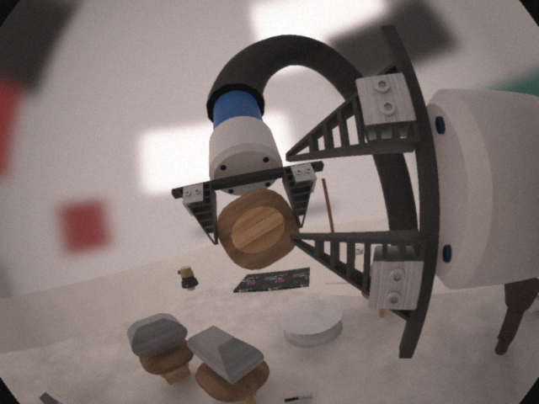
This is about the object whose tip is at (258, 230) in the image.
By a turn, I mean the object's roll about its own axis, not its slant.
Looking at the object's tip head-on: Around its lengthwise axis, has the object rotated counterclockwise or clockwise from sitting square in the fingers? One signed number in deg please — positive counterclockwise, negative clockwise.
+20
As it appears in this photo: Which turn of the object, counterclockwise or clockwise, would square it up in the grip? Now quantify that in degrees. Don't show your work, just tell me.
Clockwise, 20 deg
